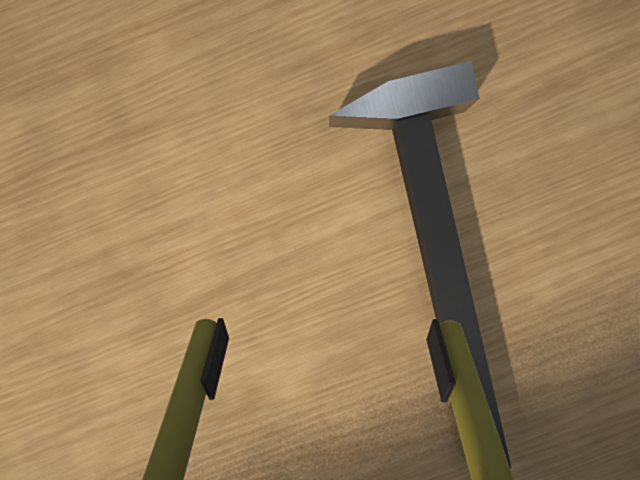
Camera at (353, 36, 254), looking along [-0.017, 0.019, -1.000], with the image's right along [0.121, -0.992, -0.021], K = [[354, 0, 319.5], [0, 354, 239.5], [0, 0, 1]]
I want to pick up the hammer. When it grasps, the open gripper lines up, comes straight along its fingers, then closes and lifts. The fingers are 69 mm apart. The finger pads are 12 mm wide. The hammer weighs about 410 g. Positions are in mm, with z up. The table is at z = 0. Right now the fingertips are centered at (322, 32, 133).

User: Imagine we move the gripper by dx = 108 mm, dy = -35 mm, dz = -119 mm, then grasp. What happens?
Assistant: It's held firmly, and lifts cleanly.
